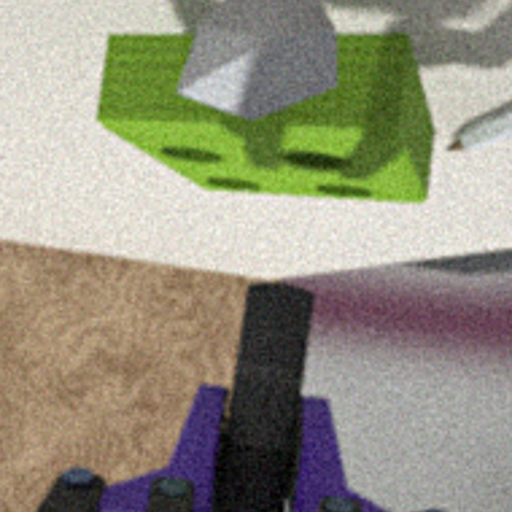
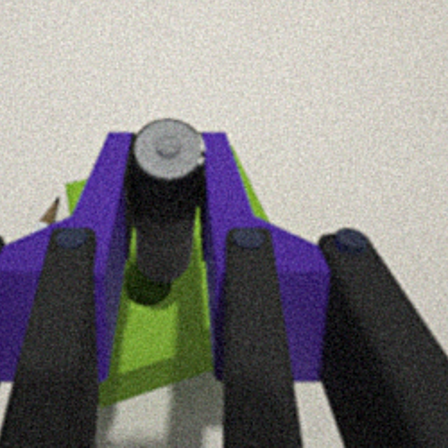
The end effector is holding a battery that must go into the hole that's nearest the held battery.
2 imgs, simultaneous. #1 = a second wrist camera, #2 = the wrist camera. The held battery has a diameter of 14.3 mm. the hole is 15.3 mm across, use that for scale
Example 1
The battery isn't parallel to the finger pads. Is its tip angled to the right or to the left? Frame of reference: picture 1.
Right

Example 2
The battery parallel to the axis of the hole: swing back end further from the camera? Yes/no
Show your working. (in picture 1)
If it were straight, the battery would be seen about 86° from end-on
It's seen about 78° from end-on
Its back end leans 86 - 78 = 8° nearer to the camera, so its tip points further from the camera
Final answer: Yes

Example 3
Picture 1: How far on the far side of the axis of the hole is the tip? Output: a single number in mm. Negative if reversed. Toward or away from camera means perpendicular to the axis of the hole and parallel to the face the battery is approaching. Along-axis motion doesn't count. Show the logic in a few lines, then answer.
Picture 1: tip at (281, 289), hole at (319, 161)
Picture 2: tip at (163, 253), hole at (148, 280)
Let g be the gap along the axis, d the offset away from picture 1's camera, and s the offset to the right in picture 1
s ≈ -4.8 mm
In picture 1 it looks 27.4 mm out along the axis: 0.97 g + 0.23 d = 27.4
In picture 2 it looks 6.0 mm out along the axis: 0.47 g + 0.88 d + 0.04 s = 6.0
Solving: g = 30.4 mm, d = -9.2 mm
Final answer: -9.2
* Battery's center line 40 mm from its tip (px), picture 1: (253, 484)
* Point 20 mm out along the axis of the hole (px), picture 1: (308, 249)
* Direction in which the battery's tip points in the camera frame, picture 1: [0.15, -0.96, 0.22]
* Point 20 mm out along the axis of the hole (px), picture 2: (146, 244)
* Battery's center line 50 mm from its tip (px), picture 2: (168, 147)
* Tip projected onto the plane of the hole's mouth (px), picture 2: (163, 310)
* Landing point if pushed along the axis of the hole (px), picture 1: (298, 149)
